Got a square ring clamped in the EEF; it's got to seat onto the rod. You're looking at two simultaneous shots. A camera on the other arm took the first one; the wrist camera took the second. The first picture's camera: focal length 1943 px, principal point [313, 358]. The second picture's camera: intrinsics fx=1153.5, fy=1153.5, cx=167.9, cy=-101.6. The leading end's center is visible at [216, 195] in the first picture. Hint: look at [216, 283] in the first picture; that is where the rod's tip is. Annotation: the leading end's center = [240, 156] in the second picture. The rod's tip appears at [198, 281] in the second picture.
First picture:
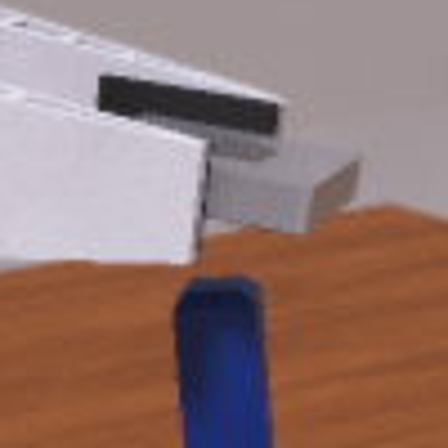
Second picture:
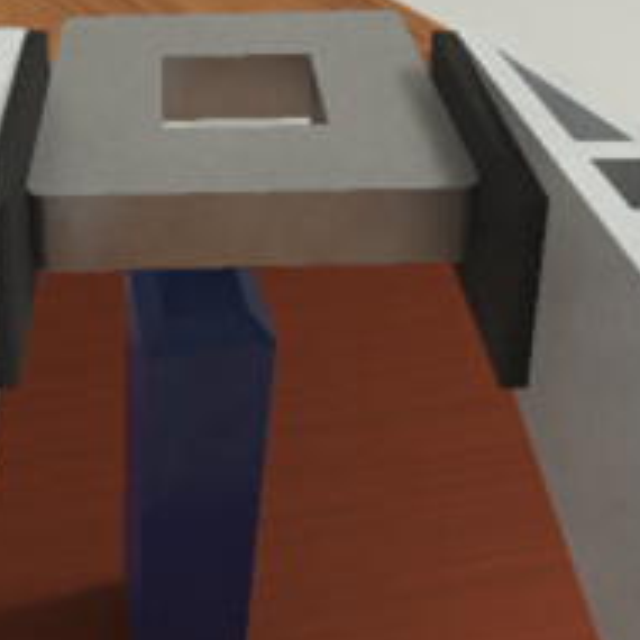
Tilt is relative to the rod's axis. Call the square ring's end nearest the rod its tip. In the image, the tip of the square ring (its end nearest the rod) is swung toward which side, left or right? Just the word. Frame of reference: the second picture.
right

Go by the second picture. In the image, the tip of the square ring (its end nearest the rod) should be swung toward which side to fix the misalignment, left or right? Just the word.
left

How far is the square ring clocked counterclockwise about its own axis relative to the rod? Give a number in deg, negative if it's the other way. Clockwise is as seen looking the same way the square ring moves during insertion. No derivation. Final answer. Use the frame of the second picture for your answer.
-10

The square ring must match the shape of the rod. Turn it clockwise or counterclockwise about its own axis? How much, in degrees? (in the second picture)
10 degrees counterclockwise

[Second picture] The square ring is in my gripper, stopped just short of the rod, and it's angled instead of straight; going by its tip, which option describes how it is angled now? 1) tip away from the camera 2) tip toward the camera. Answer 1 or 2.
2

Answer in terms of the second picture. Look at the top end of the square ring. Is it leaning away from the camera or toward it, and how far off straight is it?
Away from the camera, 12 degrees

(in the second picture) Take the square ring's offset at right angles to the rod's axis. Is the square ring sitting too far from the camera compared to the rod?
Yes
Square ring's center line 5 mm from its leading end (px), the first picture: [221, 156]
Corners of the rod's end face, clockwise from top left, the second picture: [151, 256], [229, 247], [248, 308], [165, 319]
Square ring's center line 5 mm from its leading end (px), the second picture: [240, 100]
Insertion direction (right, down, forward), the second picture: [-0.02, 0.88, 0.48]
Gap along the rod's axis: 12 mm
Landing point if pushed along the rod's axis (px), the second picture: [232, 266]
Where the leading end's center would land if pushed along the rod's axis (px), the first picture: [224, 288]

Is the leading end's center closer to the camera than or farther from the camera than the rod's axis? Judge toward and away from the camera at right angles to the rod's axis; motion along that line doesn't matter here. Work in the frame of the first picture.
Closer

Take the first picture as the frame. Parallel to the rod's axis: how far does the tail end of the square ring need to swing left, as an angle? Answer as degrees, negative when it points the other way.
+12

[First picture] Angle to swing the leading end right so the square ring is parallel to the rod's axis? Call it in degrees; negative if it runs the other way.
+12
